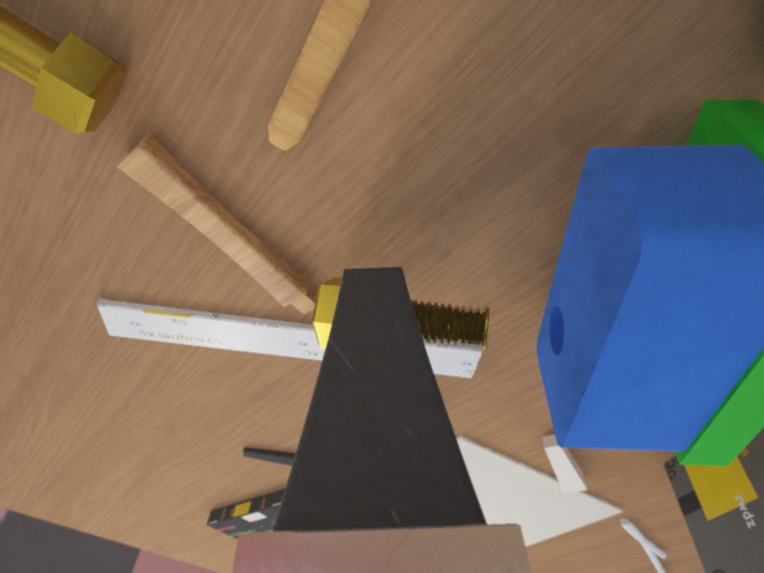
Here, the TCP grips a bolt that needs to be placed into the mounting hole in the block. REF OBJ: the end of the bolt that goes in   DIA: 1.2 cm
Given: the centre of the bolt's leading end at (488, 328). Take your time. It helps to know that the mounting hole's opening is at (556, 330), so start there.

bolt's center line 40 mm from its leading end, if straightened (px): (341, 326)
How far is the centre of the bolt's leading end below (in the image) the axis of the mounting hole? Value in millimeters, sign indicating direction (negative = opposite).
-0.3
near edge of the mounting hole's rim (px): (563, 330)
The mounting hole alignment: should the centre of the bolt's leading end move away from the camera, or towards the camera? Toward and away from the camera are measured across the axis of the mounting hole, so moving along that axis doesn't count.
away
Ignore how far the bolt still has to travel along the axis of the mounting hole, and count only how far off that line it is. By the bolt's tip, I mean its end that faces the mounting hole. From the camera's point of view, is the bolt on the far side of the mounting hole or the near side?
The near side
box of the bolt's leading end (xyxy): [486, 307, 489, 349]
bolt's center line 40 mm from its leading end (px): (346, 313)
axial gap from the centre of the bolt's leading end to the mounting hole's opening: 18.5 mm
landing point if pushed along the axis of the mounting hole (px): (558, 329)
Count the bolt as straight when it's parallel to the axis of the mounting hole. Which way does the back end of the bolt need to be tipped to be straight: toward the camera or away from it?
The back end needs to be tipped toward the camera.
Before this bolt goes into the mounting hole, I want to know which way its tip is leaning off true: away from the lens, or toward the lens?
Toward the lens
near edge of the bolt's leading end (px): (488, 327)
